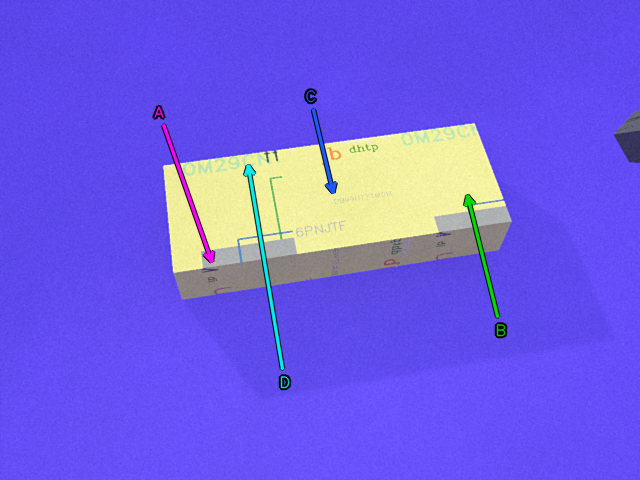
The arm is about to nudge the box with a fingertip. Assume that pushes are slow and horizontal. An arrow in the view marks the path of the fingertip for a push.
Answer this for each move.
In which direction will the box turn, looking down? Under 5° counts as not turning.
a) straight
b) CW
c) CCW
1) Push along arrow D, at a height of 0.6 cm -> b
